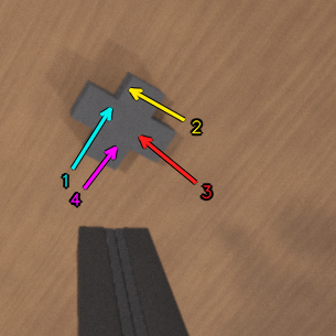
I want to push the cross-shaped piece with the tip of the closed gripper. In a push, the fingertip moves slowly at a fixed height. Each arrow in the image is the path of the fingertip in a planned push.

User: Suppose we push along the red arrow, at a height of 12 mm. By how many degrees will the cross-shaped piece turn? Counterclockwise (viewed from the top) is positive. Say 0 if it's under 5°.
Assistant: 0
